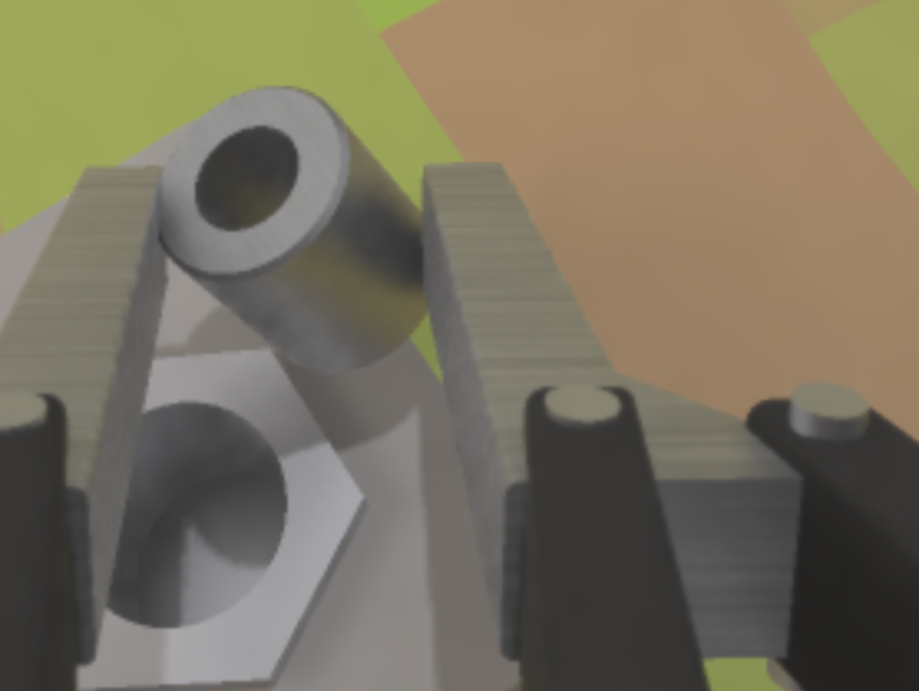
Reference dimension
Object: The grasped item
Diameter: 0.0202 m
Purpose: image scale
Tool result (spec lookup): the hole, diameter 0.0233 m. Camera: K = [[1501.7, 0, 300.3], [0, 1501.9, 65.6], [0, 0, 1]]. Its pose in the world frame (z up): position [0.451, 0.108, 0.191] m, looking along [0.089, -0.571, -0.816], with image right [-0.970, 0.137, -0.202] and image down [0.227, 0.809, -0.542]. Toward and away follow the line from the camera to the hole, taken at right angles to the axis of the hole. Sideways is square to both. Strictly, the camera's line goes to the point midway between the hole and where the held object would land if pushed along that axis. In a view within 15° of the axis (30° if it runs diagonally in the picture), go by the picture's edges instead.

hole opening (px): (176, 510)
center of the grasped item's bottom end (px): (348, 278)
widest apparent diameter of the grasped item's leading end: 199 px
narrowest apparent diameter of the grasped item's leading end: 161 px
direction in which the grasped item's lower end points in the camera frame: [0.44, 0.52, 0.73]
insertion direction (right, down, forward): [0.20, 0.54, 0.82]

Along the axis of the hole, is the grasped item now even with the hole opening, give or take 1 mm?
no
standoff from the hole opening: 10.9 mm
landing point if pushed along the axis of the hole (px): (365, 321)

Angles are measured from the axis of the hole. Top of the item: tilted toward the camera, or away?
Away

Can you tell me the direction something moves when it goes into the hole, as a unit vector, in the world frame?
[0.00, 0.00, -1.00]

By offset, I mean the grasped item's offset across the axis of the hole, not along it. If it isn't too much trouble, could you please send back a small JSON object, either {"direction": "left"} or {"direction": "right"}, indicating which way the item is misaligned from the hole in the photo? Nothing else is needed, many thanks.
{"direction": "right"}

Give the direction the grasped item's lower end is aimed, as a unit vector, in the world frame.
[-0.24, 0.06, -0.97]

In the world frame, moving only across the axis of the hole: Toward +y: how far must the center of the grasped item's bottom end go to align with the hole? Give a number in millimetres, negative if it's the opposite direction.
16.1

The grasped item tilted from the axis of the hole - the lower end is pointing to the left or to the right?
right

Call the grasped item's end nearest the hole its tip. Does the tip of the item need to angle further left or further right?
Further left

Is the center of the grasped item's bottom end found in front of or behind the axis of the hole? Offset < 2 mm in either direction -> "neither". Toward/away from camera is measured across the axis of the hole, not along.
behind

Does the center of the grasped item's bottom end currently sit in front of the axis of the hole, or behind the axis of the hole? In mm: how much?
6.3 mm behind
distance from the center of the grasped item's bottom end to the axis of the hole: 27.8 mm
